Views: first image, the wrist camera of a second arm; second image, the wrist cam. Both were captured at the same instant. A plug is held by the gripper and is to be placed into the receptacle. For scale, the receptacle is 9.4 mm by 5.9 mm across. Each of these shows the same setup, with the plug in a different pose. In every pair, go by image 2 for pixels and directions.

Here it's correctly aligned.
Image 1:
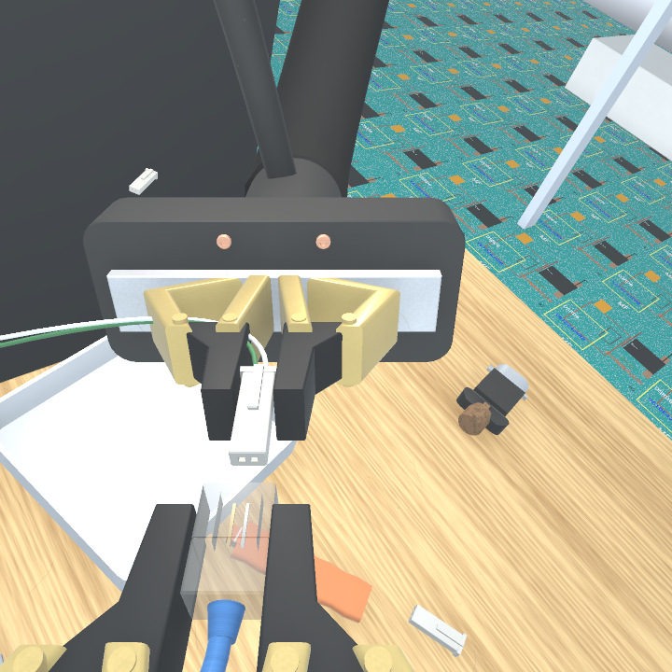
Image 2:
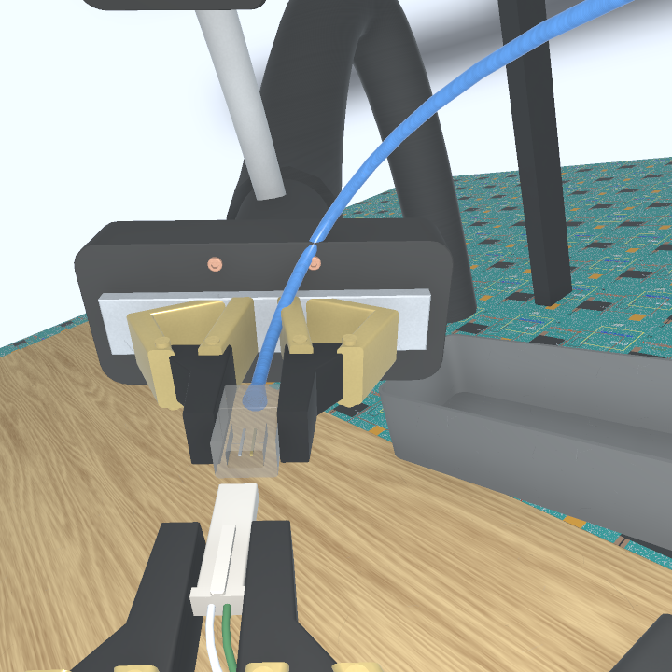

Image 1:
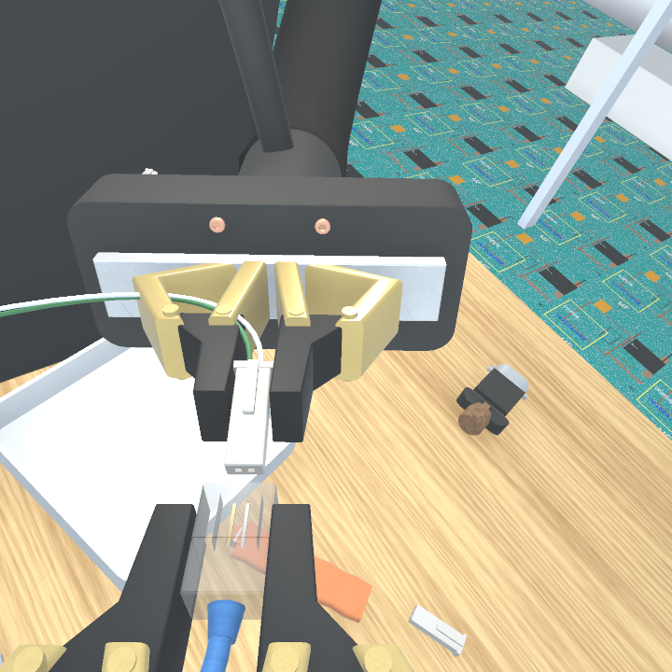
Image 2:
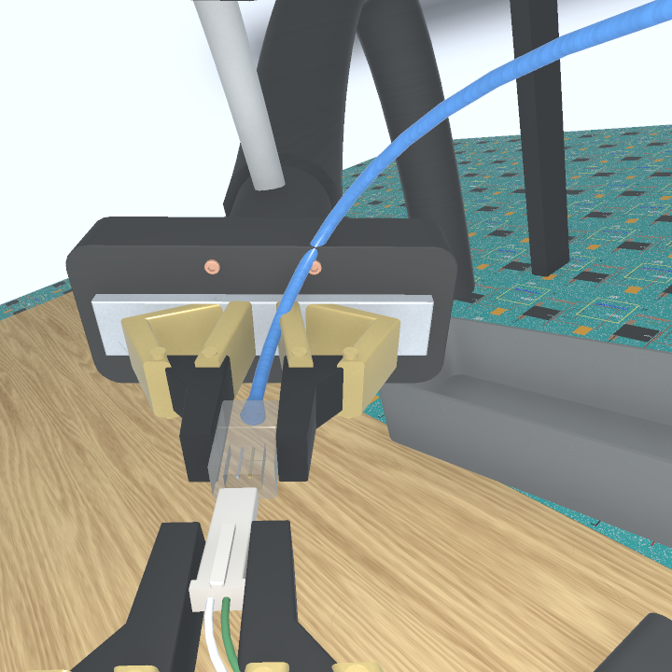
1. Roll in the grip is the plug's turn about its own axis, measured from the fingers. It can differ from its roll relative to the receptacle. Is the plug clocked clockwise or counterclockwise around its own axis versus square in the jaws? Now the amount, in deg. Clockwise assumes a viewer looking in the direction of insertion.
0 deg
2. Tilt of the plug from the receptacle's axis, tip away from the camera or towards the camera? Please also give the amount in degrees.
away, 11 deg
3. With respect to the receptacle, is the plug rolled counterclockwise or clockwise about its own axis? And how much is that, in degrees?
counterclockwise, 1 deg
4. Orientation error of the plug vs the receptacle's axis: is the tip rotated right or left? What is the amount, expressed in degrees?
right, 2 deg
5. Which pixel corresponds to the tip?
(239, 496)
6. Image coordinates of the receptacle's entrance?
(242, 482)
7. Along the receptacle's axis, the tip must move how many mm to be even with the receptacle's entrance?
6.1 mm

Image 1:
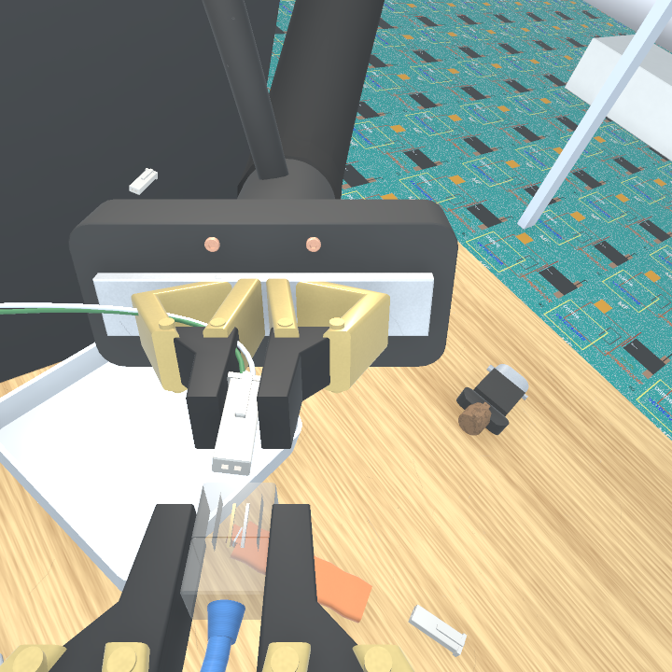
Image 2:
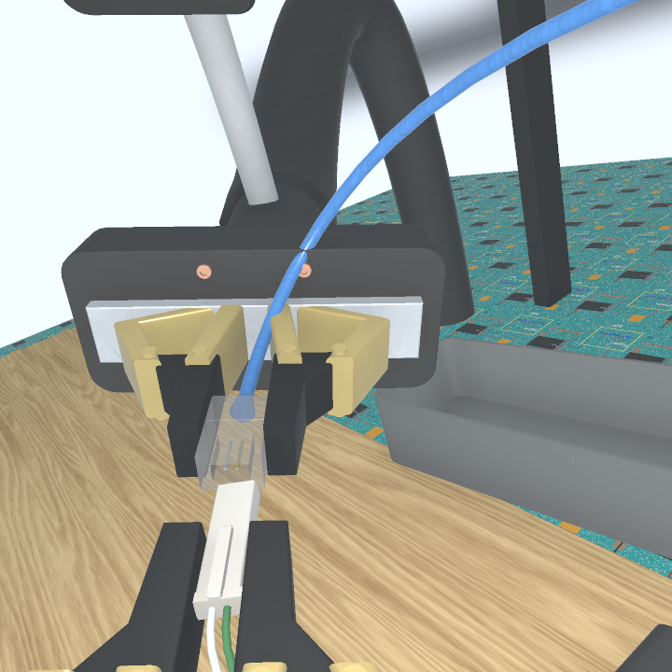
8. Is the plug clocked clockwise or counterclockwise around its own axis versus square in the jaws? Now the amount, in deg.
counterclockwise, 10 deg
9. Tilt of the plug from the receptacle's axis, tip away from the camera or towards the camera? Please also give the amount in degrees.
towards, 3 deg
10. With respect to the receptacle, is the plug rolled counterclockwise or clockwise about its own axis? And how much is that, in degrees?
counterclockwise, 10 deg
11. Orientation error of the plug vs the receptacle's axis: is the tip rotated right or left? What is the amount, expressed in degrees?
0 deg
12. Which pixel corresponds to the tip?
(239, 489)
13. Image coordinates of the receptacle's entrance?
(230, 473)
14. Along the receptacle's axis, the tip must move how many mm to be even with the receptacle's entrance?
7.1 mm

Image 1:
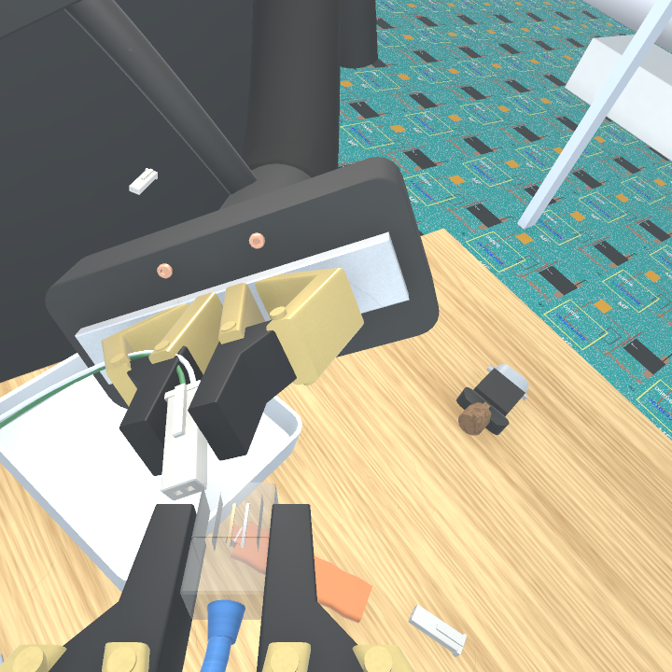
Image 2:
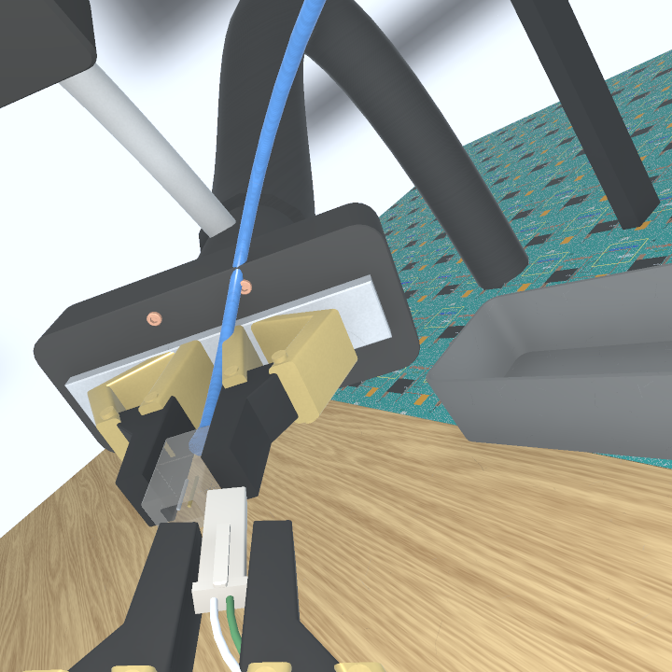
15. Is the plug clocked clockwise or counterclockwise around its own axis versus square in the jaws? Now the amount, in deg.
0 deg
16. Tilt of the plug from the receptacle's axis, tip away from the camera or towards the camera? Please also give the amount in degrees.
away, 8 deg
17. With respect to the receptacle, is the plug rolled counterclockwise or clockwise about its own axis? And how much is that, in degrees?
clockwise, 20 deg
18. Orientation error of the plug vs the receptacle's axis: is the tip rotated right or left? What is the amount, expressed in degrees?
left, 5 deg
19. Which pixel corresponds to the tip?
(227, 496)
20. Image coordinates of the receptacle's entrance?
(182, 512)
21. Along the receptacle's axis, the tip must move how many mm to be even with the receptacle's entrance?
0.9 mm

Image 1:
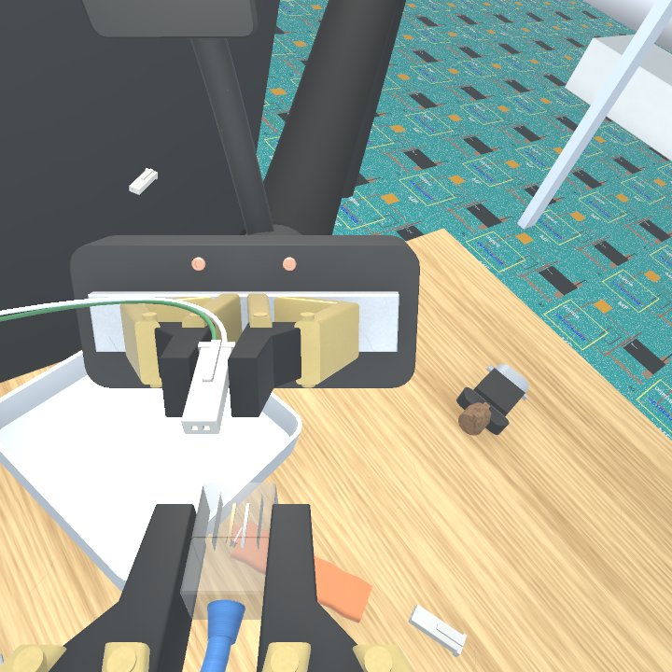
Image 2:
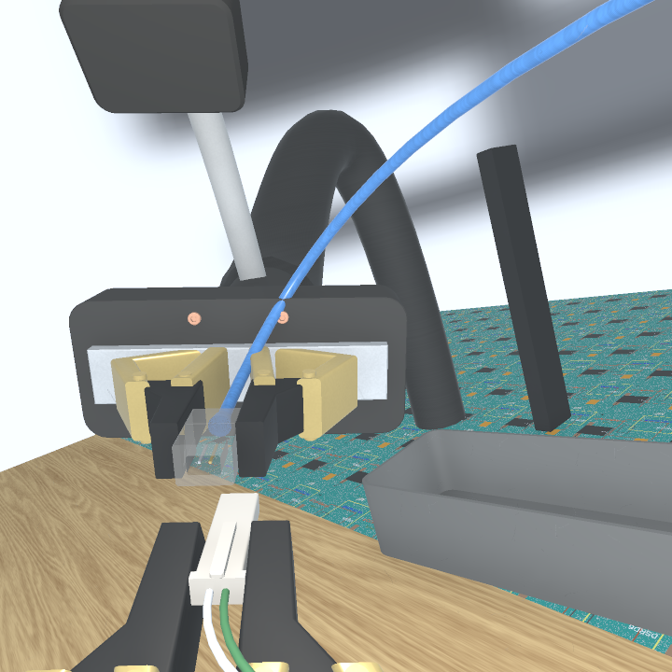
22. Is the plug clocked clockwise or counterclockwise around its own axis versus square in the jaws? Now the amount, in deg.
0 deg
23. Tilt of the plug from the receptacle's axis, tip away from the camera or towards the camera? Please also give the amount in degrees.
0 deg
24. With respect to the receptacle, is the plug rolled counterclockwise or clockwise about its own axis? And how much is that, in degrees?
0 deg
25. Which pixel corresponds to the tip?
(240, 502)
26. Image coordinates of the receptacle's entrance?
(203, 465)
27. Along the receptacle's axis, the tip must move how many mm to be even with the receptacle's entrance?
19.5 mm

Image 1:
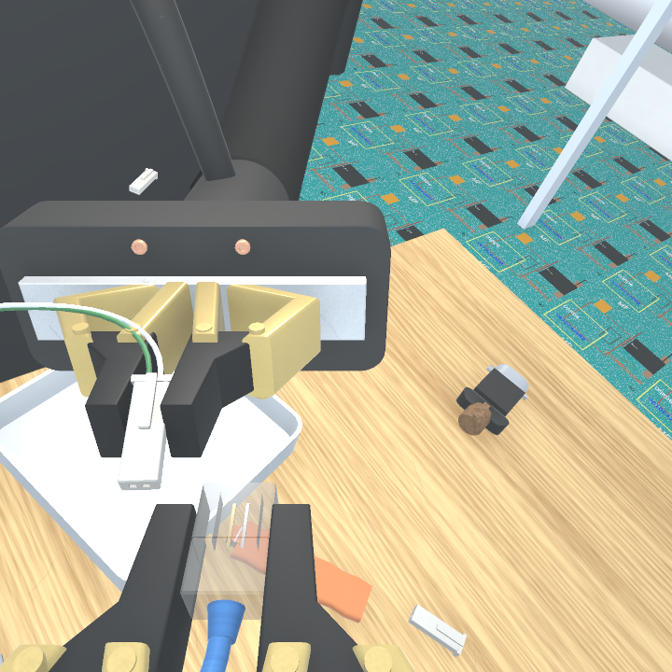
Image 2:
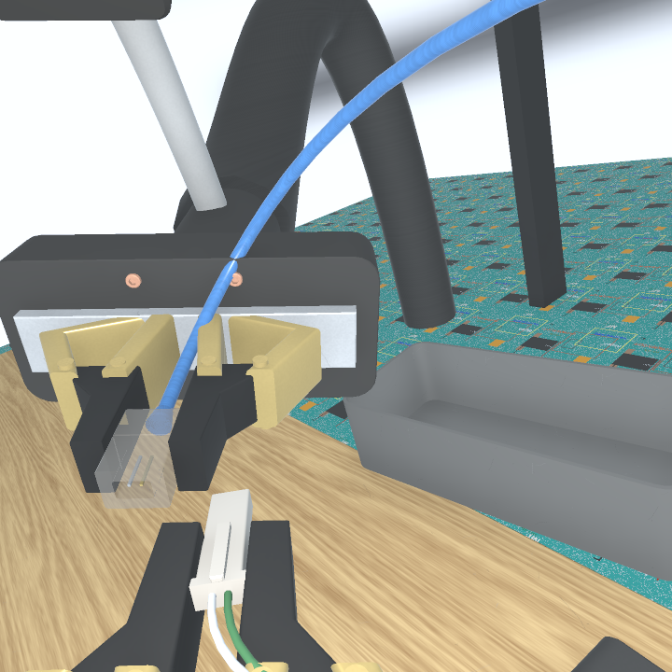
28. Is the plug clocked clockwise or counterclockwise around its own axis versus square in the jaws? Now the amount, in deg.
counterclockwise, 6 deg
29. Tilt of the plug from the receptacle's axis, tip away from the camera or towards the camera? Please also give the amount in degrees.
away, 12 deg
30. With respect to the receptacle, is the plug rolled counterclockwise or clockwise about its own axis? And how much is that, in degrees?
counterclockwise, 6 deg
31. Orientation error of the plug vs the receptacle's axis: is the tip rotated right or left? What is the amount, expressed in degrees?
0 deg
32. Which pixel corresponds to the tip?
(232, 500)
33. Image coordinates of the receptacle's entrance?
(133, 490)
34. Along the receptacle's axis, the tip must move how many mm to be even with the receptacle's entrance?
3.6 mm
